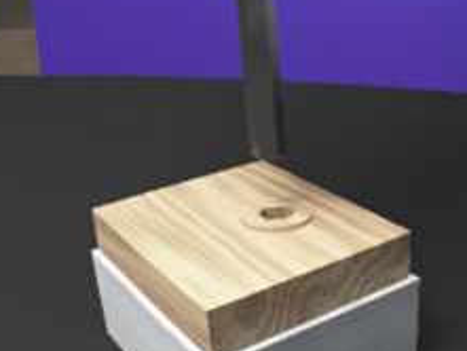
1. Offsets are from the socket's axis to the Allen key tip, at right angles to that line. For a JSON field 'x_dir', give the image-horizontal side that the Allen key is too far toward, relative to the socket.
left
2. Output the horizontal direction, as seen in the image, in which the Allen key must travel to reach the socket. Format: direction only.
right
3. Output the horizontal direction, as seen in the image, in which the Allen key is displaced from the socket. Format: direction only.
left
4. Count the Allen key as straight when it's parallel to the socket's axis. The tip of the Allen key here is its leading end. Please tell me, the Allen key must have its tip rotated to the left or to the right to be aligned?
To the left.
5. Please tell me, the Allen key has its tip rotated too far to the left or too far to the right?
Too far to the right.
